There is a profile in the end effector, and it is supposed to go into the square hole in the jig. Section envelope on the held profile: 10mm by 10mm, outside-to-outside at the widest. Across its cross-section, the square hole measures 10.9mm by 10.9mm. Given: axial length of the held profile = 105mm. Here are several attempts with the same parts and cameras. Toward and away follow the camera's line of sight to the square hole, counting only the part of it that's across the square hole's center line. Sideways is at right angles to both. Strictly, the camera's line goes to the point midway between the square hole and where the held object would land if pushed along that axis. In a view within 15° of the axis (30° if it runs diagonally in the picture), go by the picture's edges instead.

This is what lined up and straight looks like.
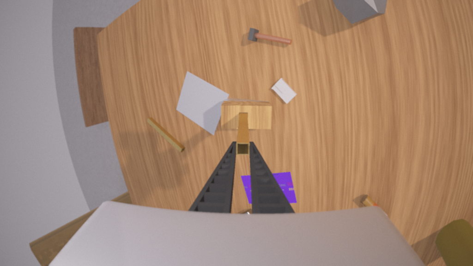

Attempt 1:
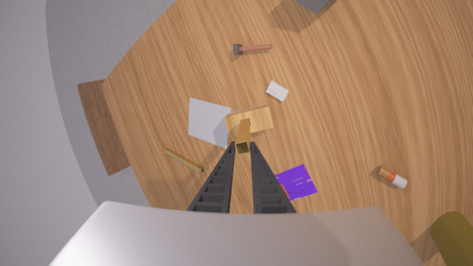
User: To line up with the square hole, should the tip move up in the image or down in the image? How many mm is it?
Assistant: 4 mm down
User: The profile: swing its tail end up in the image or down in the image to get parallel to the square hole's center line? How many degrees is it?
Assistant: 2 deg up
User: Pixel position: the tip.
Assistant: [245, 122]
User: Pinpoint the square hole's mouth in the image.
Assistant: [246, 122]
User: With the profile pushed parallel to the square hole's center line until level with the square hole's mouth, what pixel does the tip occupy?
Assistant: [245, 119]
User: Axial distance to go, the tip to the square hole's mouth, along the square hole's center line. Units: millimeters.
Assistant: Can't tell exactly from nearly end-on: roughly 9 to 39 mm. A look from the side would help.

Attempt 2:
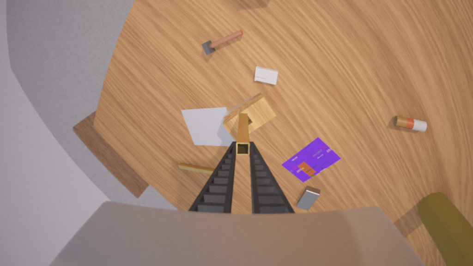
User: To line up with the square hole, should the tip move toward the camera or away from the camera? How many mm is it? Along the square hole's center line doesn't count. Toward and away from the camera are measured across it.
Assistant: 8 mm away
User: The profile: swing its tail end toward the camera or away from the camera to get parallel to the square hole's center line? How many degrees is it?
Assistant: 3 deg away
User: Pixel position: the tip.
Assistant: [243, 117]
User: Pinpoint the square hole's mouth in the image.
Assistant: [246, 121]
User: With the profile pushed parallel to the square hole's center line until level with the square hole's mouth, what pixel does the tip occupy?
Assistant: [243, 115]
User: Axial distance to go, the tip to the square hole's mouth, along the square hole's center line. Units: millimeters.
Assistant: Can't tell exactly at this size: roughly 0 to 18 mm. A closer look would settle it.

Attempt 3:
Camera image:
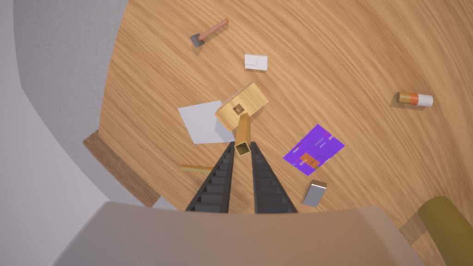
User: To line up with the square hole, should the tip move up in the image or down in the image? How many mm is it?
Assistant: 10 mm up
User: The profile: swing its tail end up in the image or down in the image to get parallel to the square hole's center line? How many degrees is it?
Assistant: 0 deg
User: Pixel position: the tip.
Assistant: [245, 117]
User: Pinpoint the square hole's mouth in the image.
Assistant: [238, 109]
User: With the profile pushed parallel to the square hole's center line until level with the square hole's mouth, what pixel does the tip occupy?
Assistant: [245, 117]
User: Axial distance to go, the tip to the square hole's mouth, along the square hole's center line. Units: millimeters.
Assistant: Can't tell exactly from nearly end-on: roughly 0 to 12 mm. A look from the side would help.

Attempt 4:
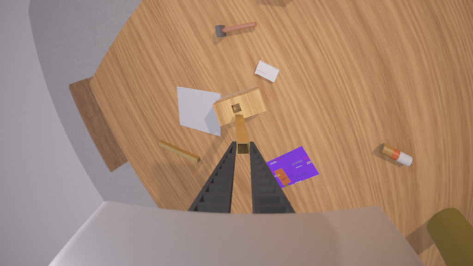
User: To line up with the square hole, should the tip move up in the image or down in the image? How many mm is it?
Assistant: 10 mm up
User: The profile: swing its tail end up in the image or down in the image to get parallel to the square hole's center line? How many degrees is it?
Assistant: 1 deg down
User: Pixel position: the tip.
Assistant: [238, 118]
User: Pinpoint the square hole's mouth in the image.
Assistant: [236, 108]
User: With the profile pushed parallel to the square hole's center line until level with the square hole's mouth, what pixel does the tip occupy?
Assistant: [239, 116]
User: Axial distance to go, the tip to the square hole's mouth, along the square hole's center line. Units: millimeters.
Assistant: Can't tell exactly from nearly end-on: roughly 0 to 23 mm. A look from the side would help.

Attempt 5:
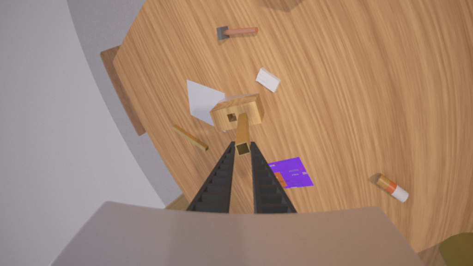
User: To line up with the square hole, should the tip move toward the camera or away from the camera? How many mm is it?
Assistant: 11 mm away
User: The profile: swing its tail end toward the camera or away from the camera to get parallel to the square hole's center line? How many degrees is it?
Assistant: 14 deg away
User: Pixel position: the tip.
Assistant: [243, 117]
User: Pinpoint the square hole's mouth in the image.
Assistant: [232, 117]
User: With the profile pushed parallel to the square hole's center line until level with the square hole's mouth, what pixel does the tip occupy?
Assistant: [244, 115]
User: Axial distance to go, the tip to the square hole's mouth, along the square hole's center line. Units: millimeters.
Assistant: Can't tell exactly at this size: roughly 0 to 18 mm. A closer look would settle it.

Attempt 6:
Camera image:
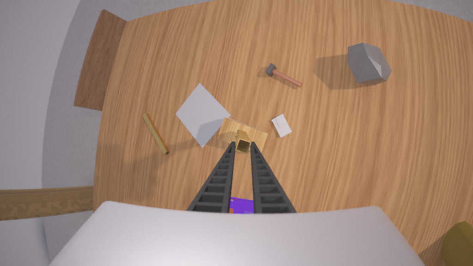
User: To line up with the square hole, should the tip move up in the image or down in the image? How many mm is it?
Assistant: 2 mm down
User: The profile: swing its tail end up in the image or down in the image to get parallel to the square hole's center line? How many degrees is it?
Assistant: 0 deg
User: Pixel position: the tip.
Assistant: [241, 134]
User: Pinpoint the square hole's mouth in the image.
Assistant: [240, 134]
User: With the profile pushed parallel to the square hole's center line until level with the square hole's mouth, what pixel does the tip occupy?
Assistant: [240, 133]
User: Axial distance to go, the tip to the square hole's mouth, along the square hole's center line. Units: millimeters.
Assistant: Can't tell exactly from nearly end-on: roughly 1 to 31 mm. A look from the side would help.

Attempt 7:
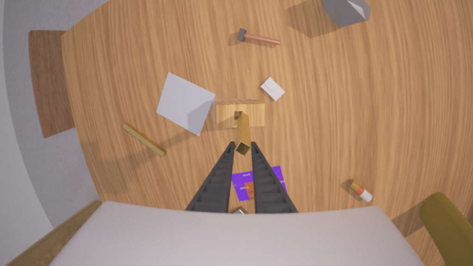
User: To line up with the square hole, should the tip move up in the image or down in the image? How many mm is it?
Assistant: 1 mm up
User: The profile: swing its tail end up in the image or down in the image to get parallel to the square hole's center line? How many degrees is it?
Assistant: 0 deg
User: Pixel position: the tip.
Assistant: [243, 117]
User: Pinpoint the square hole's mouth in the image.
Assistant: [238, 115]
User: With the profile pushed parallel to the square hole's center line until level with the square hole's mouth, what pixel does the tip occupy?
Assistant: [241, 115]
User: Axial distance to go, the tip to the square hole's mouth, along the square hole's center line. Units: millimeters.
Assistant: Can't tell exactly at this size: roughly 0 to 20 mm. A closer look would settle it.
